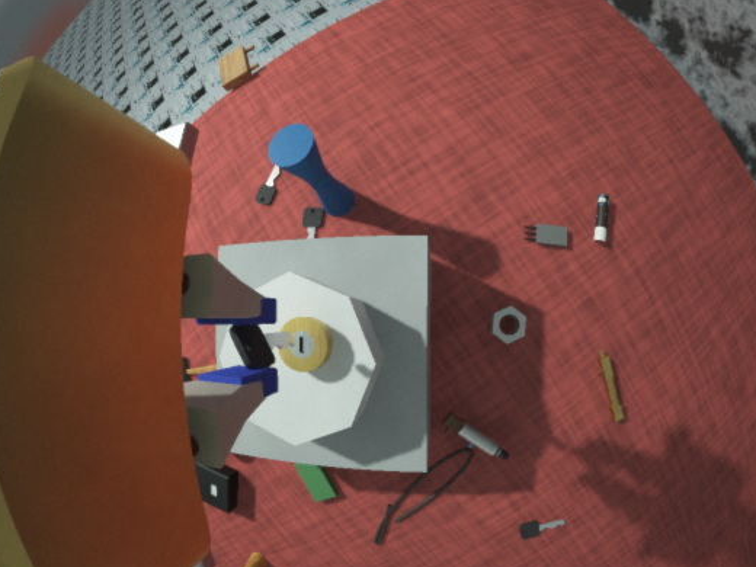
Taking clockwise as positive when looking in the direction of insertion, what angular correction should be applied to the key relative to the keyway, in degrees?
31°
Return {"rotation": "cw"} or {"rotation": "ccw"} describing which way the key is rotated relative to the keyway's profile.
{"rotation": "ccw"}
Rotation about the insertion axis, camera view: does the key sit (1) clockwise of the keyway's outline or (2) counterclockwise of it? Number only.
2
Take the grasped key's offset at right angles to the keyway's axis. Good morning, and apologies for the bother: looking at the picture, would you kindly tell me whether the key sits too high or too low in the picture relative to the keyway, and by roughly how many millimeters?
Too high, by 3.3 mm
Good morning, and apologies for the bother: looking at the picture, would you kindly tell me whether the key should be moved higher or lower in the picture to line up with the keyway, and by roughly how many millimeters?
Lower, by 3.3 mm
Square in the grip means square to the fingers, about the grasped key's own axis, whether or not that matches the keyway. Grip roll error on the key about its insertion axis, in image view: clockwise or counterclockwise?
counterclockwise
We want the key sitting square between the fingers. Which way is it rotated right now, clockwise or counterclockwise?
Right now it's rotated counterclockwise, by 31°.
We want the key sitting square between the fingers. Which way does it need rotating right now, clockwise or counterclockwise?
It needs rotating clockwise, by 31°.
